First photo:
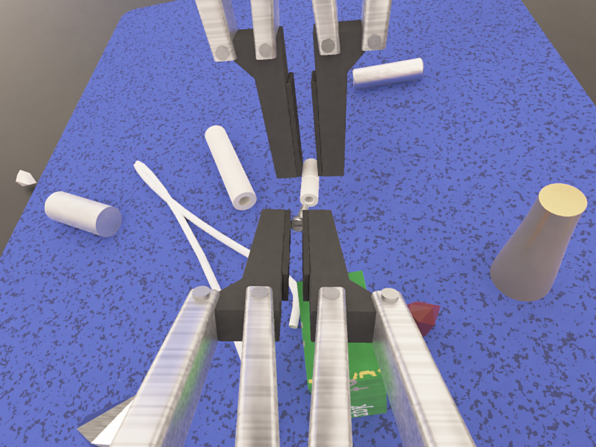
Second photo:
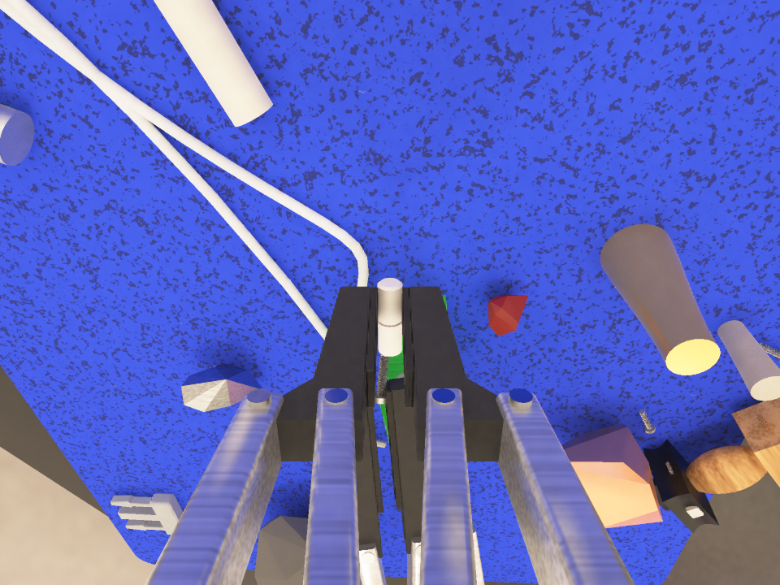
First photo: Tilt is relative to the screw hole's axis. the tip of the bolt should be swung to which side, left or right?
left
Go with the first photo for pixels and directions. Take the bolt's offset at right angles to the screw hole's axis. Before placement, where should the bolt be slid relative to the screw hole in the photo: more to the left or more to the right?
It should be slid more to the right.
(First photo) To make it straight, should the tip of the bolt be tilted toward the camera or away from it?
The tip should be tilted 17° toward the camera.
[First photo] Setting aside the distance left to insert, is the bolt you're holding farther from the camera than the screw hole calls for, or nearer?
Farther
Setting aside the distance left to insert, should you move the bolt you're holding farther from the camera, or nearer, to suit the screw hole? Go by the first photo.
Nearer
